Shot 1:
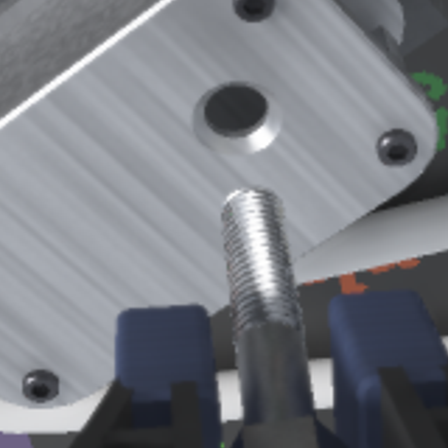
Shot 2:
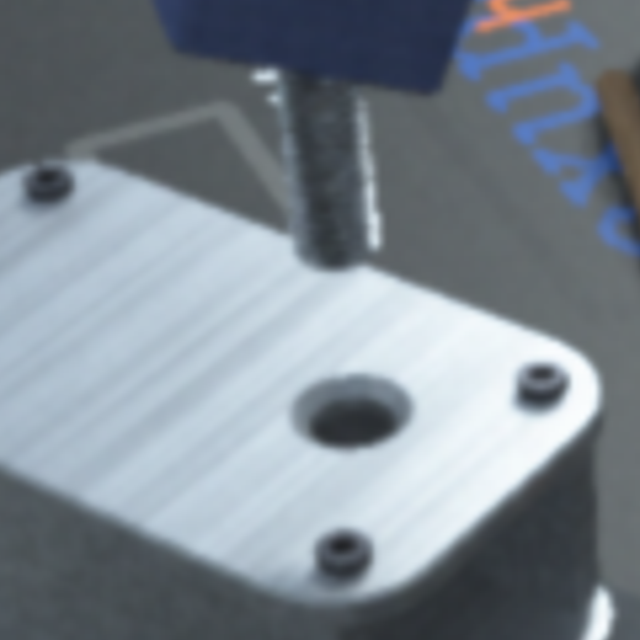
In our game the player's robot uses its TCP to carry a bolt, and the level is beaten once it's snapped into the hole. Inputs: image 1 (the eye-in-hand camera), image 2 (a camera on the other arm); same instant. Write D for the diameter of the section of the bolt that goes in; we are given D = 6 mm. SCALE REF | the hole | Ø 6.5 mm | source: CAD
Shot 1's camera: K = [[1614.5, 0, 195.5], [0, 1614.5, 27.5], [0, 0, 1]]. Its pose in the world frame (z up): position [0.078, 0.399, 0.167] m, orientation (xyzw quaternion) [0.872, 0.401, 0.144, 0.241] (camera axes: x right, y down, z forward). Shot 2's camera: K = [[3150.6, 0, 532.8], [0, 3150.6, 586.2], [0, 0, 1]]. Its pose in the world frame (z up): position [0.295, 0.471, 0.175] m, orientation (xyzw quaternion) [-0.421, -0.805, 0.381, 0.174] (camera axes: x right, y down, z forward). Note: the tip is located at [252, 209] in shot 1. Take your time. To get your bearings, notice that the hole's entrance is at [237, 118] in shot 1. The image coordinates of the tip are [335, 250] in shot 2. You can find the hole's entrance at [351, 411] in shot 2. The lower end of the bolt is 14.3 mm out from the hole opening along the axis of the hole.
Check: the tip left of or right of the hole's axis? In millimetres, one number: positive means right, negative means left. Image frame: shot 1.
0.2

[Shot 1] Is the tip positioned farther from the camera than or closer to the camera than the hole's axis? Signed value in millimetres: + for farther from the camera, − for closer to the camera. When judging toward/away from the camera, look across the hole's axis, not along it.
0.1
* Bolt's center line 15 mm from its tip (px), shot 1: [266, 321]
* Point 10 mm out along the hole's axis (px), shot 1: [245, 180]
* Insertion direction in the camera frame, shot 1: [-0.06, -0.54, 0.84]
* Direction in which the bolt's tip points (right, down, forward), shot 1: [-0.05, -0.54, 0.84]
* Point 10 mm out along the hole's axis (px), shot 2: [340, 299]
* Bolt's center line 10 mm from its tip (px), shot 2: [323, 128]
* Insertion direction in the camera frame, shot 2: [0.04, 0.76, 0.65]
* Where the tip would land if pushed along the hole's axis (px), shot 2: [351, 413]
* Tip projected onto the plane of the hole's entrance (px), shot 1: [239, 119]
